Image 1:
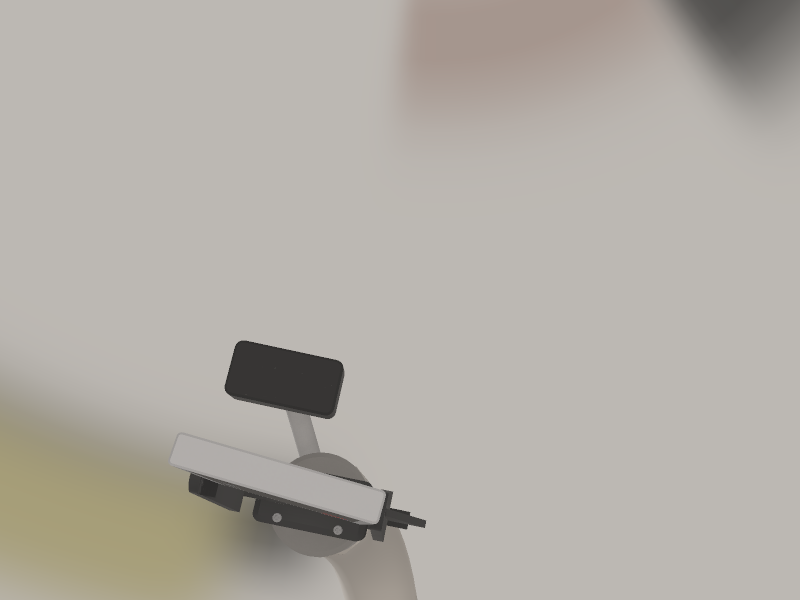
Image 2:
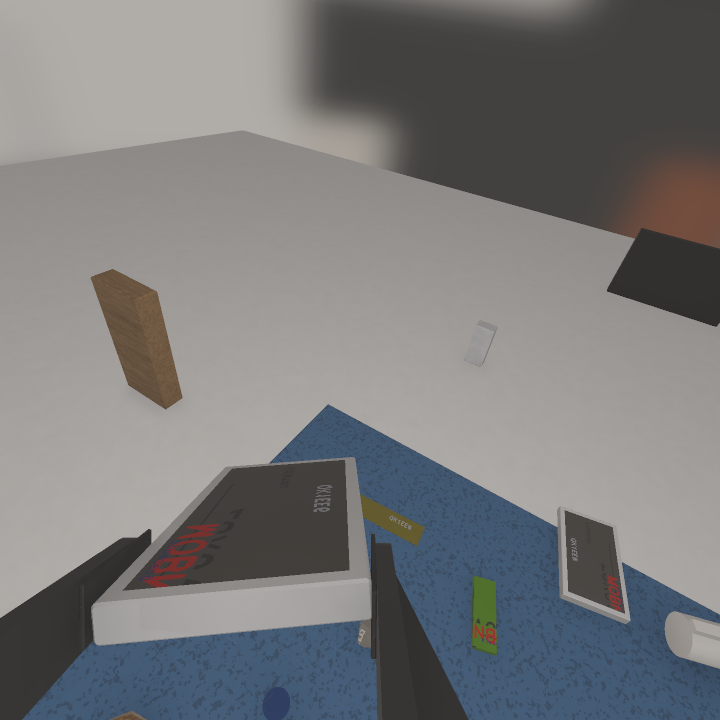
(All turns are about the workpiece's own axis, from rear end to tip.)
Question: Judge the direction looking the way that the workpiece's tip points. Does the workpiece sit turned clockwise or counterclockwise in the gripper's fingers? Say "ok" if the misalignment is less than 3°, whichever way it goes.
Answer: counterclockwise
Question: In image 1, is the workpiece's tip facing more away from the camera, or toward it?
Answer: toward
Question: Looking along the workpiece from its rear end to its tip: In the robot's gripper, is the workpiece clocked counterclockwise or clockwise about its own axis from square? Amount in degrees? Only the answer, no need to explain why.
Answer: counterclockwise, 4°
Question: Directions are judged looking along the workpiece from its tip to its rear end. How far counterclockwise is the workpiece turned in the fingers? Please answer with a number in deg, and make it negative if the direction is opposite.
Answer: -4
